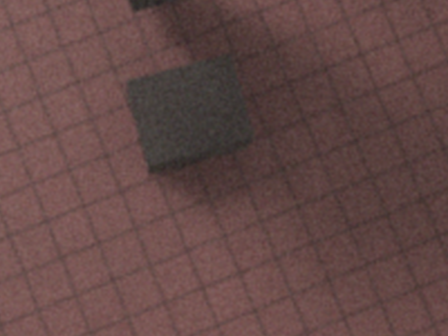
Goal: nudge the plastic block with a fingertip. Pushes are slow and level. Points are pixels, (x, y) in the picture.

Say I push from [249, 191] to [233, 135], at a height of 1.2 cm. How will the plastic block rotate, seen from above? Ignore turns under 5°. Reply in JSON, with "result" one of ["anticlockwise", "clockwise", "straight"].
{"result": "anticlockwise"}

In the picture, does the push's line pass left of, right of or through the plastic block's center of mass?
Right of it

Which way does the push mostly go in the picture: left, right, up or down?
up
